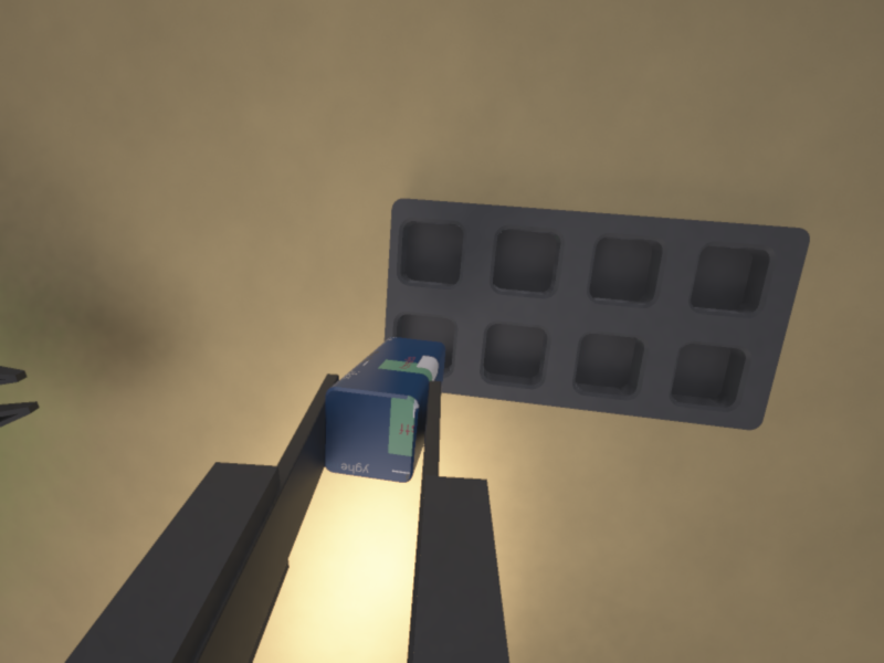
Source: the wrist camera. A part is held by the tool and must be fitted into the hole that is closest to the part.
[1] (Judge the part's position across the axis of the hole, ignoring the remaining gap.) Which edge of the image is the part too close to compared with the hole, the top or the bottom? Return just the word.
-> bottom
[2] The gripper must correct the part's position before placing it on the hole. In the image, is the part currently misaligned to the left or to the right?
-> To the right
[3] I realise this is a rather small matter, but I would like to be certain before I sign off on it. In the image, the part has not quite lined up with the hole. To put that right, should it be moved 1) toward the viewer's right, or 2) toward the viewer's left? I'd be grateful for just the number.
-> 2
